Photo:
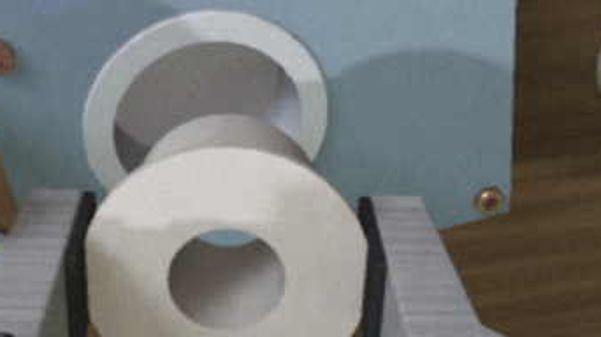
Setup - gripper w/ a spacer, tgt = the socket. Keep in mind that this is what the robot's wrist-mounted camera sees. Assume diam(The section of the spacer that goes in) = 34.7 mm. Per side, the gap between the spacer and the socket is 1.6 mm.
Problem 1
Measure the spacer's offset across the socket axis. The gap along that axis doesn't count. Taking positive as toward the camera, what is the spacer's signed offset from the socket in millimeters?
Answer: -4.2 mm
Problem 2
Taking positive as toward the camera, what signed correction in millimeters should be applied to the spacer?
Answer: +4.2 mm
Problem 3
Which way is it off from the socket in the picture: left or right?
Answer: Left
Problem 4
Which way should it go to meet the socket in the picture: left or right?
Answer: Right
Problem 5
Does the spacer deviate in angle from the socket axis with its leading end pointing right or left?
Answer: Right
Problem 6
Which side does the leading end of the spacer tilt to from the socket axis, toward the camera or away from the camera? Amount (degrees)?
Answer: Away, 13°
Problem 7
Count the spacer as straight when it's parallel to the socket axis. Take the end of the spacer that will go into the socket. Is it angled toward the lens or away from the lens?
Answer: Away from the lens
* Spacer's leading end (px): (228, 201)
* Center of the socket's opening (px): (209, 127)
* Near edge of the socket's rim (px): (181, 47)
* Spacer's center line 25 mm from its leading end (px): (226, 268)
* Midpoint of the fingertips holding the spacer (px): (227, 237)
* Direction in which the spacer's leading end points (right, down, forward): [-0.04, -0.47, 0.88]
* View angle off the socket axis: 34°
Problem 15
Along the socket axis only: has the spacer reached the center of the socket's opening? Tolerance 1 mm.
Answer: No
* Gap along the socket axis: 18.9 mm
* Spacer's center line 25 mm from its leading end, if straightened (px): (257, 287)
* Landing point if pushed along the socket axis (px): (209, 146)
